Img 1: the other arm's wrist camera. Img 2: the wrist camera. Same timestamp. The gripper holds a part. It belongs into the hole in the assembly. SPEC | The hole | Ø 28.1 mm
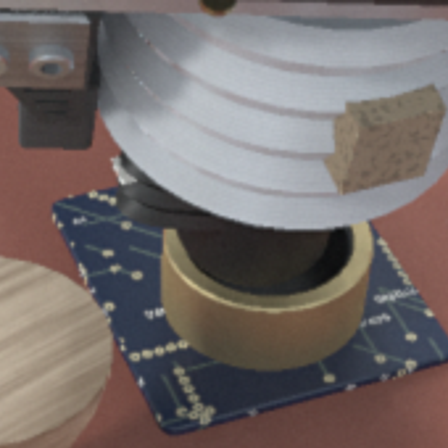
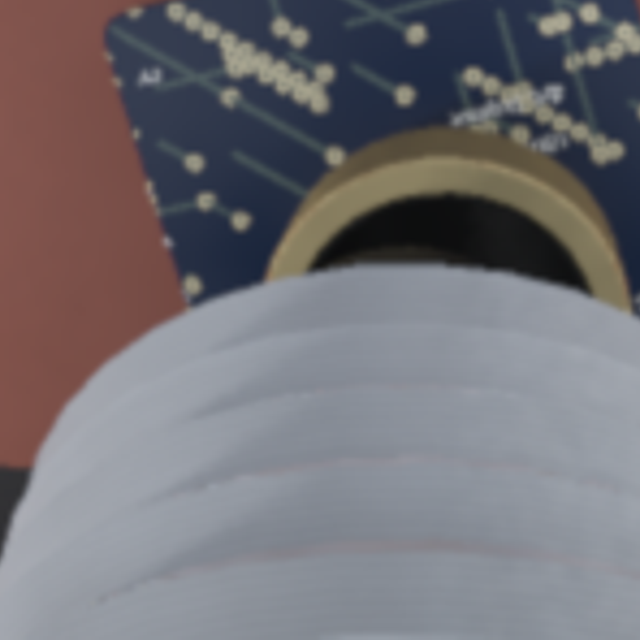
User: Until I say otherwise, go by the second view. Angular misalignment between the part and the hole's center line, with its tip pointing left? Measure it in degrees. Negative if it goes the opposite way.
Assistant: 5

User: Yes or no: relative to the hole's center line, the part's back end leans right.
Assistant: yes

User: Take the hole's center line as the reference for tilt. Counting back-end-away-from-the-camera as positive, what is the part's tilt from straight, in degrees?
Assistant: 10 degrees

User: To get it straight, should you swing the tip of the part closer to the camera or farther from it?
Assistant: farther

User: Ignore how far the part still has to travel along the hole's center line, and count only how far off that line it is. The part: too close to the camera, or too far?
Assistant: Too far

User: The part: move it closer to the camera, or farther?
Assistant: Closer
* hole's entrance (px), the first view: [268, 236]
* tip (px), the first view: [250, 226]
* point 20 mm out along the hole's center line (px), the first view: [277, 139]
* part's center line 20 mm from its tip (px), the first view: [268, 141]
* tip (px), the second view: [406, 361]
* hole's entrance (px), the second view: [444, 334]
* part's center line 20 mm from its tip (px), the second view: [406, 483]
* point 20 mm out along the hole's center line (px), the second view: [435, 416]
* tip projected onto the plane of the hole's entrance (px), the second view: [408, 347]
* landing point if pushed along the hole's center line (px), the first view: [249, 243]

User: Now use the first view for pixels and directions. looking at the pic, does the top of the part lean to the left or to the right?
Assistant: right

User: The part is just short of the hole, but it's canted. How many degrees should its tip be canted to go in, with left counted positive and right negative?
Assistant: -5°

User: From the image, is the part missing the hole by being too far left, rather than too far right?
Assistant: Yes

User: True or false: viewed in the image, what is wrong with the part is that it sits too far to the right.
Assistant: False
